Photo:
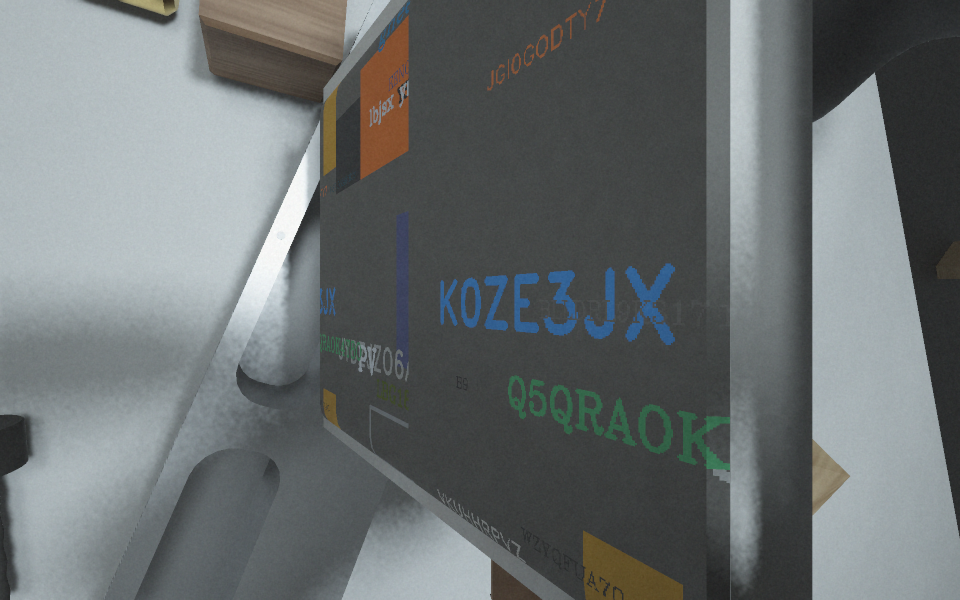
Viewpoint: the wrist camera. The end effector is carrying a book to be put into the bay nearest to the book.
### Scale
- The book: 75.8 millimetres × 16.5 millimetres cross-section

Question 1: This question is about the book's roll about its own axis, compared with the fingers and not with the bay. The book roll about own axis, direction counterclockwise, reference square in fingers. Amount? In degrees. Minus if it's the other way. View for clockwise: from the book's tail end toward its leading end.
0
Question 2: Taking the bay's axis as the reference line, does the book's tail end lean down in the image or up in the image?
up
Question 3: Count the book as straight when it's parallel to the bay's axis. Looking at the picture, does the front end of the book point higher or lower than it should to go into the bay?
lower
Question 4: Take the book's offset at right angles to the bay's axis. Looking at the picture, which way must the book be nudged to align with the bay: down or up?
Up
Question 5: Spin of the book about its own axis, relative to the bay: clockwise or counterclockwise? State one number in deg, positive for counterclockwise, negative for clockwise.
21
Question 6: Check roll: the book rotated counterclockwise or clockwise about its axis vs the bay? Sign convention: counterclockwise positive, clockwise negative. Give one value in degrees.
21
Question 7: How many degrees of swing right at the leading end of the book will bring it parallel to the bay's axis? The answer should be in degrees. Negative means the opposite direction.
8
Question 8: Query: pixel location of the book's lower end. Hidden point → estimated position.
x=355, y=261
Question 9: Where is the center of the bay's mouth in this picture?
x=331, y=257
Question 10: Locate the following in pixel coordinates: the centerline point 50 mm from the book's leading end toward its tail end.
x=485, y=236
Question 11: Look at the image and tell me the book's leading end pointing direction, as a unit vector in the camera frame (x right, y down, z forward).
[-0.59, 0.00, 0.81]
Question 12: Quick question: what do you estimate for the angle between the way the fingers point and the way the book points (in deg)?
12°
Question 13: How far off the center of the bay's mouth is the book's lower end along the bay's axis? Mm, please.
Hard to tell when looking along the axis: probably 4 to 17 mm. A look from the side would help.
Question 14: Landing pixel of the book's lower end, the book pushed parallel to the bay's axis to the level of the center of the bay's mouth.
x=344, y=262
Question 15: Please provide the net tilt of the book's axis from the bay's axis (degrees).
9°
